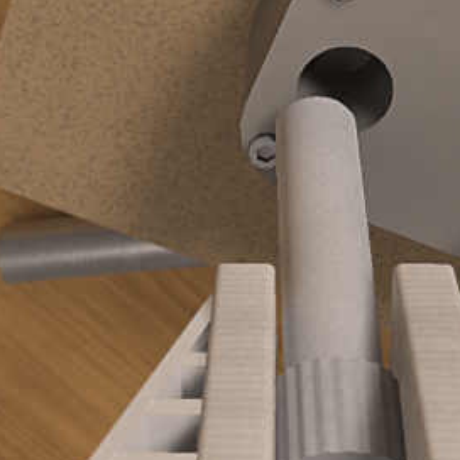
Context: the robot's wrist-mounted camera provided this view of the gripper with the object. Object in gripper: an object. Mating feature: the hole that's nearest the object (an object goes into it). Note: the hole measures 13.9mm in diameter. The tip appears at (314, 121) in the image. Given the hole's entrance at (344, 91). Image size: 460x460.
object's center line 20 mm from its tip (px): (323, 235)
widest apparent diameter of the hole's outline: 97 px
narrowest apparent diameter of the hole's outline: 88 px
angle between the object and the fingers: 20°
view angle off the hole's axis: 24°
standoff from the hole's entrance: 2.1 mm
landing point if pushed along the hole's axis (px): (314, 115)
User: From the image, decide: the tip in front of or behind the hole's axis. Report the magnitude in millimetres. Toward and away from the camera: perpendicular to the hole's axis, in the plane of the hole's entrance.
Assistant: 3.3 mm behind
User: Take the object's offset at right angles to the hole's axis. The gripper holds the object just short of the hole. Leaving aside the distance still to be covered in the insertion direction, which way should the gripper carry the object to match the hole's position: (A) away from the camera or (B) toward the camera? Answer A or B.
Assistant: B
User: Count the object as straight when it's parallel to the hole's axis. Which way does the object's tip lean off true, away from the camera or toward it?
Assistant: Toward
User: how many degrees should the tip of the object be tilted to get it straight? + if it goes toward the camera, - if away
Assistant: -22°
